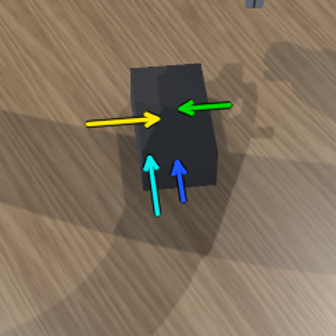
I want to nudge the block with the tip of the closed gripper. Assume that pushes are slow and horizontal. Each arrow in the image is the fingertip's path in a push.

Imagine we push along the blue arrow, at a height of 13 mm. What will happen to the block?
It slides along with almost no turn.
